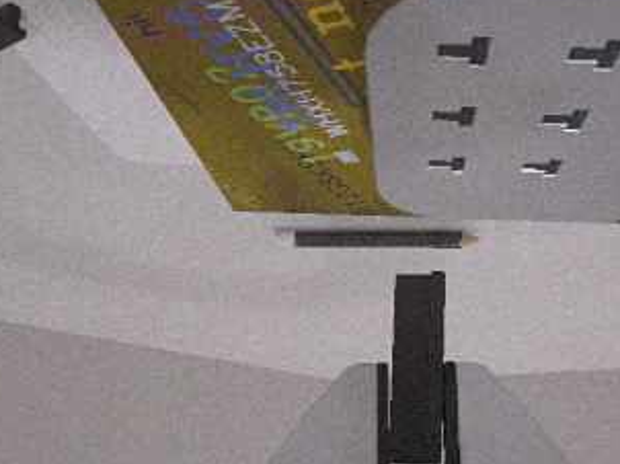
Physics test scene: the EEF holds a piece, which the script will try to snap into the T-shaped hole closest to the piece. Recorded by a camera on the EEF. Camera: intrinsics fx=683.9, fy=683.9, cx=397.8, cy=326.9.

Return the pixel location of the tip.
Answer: (419, 276)
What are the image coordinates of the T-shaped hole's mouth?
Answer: (463, 52)
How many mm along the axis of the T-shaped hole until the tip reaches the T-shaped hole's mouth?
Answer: 38 mm
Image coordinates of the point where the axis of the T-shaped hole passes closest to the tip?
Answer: (459, 278)
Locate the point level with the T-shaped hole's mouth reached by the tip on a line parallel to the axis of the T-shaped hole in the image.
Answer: (426, 48)
